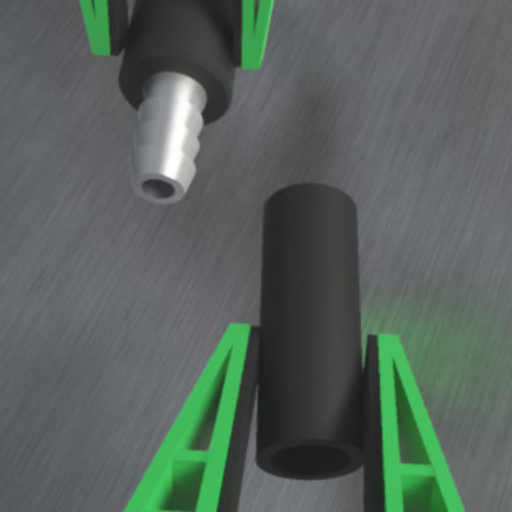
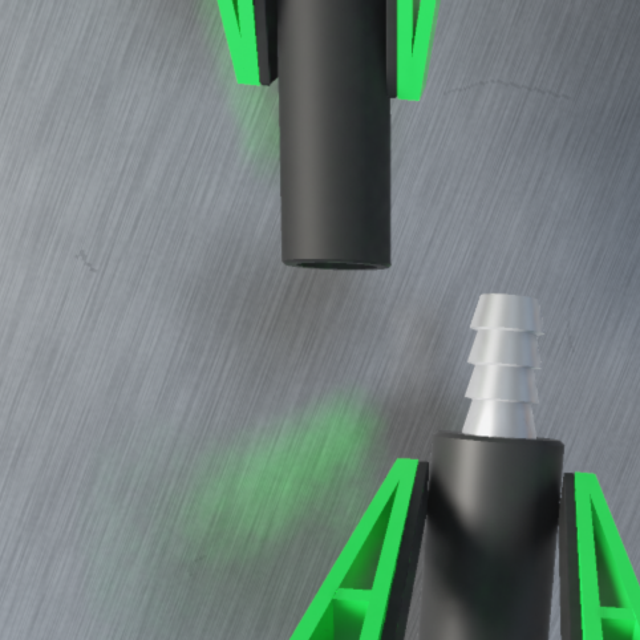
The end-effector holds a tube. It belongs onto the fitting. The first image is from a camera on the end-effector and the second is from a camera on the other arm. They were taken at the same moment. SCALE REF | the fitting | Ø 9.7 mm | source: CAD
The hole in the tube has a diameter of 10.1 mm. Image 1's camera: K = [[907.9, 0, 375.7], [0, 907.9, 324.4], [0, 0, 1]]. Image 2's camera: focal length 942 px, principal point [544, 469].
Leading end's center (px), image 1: [310, 211]
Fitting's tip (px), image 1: [158, 188]
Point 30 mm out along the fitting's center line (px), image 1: [124, 378]
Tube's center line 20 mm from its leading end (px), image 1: [310, 330]
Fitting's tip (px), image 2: [509, 298]
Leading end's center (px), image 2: [337, 266]
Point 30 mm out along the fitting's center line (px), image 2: [528, 60]
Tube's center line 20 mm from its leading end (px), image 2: [335, 102]
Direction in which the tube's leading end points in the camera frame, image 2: [-0.02, 0.99, 0.13]
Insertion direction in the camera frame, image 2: [-0.08, 0.99, 0.06]
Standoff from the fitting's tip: 2.1 mm
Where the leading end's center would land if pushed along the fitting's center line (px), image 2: [336, 282]
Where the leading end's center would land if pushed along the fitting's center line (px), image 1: [311, 199]
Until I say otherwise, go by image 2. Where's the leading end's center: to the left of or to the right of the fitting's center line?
Left
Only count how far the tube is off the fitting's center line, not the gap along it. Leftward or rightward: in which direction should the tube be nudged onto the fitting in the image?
Rightward
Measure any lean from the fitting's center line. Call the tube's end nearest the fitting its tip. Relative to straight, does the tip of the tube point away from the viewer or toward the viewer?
away
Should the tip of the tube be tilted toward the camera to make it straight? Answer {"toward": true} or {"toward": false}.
{"toward": true}
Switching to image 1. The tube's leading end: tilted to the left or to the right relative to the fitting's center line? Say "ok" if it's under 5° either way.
ok
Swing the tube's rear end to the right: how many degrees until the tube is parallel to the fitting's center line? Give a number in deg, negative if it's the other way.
-3
